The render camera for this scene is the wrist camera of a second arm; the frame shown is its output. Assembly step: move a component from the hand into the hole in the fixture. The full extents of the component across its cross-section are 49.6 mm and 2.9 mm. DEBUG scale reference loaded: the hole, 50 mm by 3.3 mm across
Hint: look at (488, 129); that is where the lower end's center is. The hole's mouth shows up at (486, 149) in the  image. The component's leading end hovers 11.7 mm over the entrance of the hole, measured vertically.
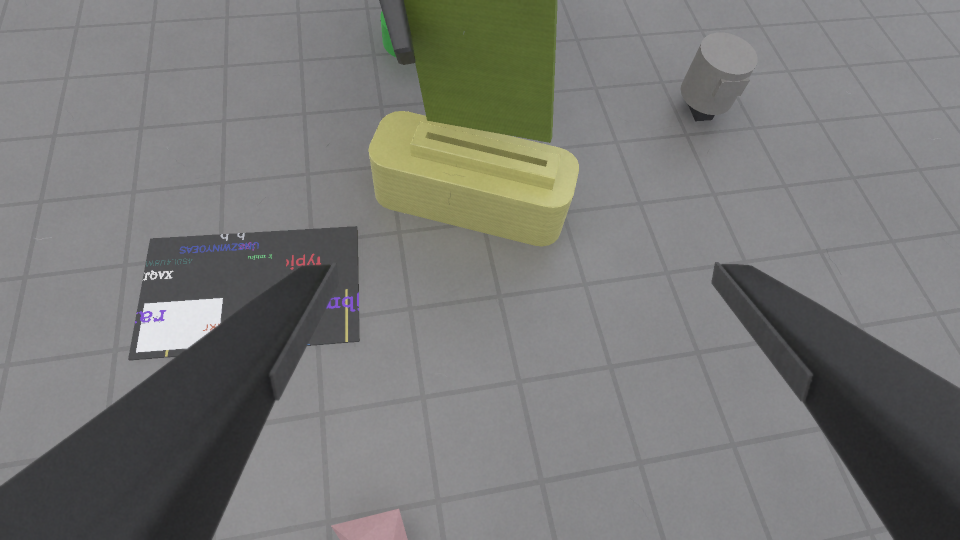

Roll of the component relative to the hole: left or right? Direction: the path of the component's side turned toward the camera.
left
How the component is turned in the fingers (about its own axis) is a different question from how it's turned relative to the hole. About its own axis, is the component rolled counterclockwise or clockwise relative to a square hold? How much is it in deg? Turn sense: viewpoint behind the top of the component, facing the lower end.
clockwise, 26°
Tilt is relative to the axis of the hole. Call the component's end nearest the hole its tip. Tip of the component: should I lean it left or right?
Left.
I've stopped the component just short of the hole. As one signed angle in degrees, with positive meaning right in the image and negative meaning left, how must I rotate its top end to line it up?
8°
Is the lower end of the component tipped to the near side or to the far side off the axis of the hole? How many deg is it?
near side, 2°
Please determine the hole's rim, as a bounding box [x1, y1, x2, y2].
[425, 131, 547, 166]
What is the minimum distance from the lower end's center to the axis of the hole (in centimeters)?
0.0 cm
